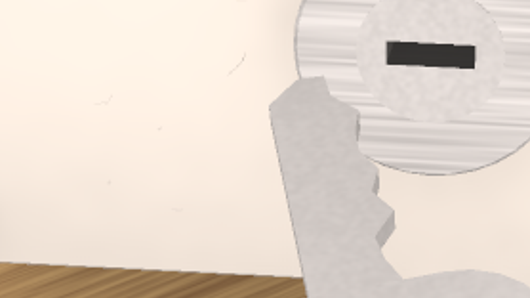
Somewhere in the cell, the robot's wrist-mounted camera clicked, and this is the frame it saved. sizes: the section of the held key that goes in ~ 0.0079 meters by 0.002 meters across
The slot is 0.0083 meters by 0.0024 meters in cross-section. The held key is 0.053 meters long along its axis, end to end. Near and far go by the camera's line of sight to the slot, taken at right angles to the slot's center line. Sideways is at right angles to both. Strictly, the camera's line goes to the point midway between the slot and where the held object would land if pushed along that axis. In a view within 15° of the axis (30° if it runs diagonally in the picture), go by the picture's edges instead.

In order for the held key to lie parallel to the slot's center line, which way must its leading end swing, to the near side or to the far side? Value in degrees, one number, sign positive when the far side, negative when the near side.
6
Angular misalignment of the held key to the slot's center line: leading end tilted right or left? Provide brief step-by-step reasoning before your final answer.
Leading end at (311, 86)
20 mm back along its center line: (349, 238)
If it were straight, that would be at (259, 196)
The difference has a component of 98.1 px right
At about 13.13 px/mm, that's 98.1 / 13.13 = 7.5 mm
Its back end leans asin(7.5 / 20) = 22° that way, so its leading end points left
=> Left
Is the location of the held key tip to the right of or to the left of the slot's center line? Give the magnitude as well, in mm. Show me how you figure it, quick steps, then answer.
Leading end at (311, 86), slot at (430, 54)
Gap along the axis ≈ 8.6 mm
Pushed straight in, it lands at (329, 48)
Its miss has a component of 97.0 px left
Scale that way ≈ 10.83 px/mm
Offset = 97.0 / 10.83 = 9.0 mm
=> 9.0 mm left
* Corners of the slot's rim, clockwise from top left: (385, 40), (475, 45), (475, 69), (385, 64)
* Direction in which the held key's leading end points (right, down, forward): [-0.31, -0.54, 0.78]
